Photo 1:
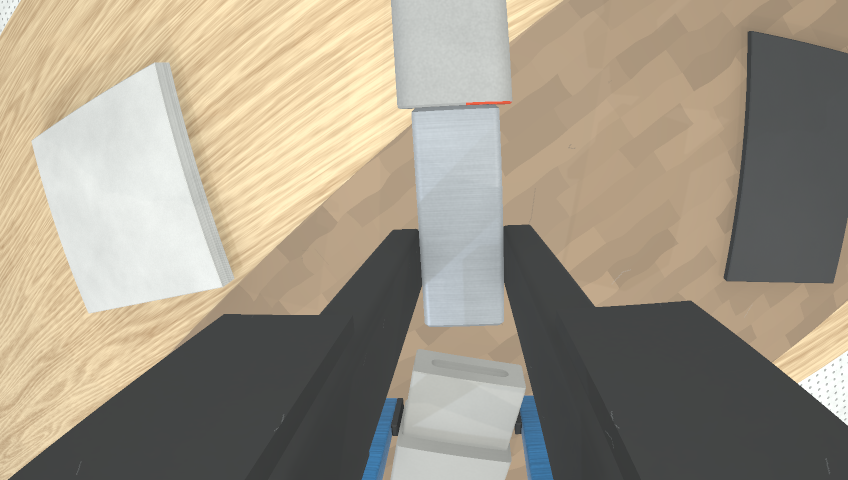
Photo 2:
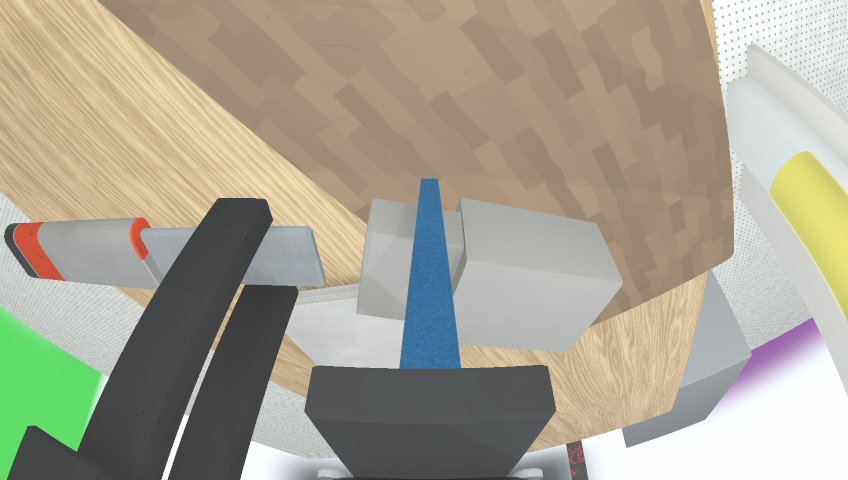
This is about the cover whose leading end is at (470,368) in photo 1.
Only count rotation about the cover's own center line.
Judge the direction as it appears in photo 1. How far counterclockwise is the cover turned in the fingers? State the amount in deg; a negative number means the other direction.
0.0
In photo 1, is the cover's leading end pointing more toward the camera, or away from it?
Toward
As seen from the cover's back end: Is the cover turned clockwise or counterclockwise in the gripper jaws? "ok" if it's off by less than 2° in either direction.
ok
